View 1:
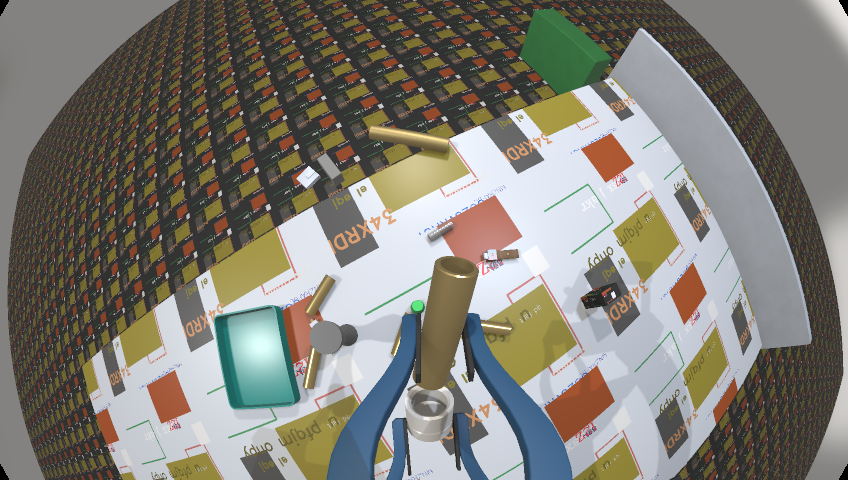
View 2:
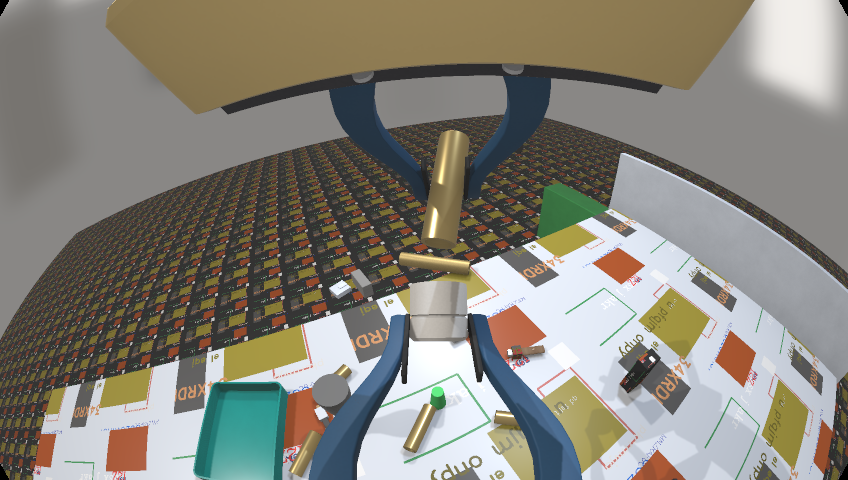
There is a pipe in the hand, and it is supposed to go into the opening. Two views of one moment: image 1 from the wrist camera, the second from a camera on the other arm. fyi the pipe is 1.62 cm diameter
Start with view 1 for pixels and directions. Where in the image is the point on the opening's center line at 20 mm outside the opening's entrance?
(429, 375)
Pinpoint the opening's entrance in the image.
(429, 400)
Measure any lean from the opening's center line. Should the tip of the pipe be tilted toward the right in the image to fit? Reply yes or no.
yes
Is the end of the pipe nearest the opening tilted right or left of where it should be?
left
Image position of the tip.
(429, 377)
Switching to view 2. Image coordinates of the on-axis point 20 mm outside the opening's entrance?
(437, 242)
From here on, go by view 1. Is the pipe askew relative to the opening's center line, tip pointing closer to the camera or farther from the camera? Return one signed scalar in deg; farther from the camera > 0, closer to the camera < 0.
0
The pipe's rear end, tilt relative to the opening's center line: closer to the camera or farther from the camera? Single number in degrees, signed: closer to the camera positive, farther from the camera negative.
0
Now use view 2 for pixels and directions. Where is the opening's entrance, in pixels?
(438, 285)
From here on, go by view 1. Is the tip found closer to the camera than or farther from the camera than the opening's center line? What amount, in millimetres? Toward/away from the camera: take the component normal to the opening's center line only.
closer, 0.5 mm
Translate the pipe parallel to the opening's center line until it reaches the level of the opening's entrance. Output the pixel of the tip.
(429, 401)
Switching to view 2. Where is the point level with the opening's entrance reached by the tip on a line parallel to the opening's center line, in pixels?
(438, 285)
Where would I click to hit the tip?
(438, 243)
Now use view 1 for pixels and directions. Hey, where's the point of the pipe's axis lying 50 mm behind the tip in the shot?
(452, 286)
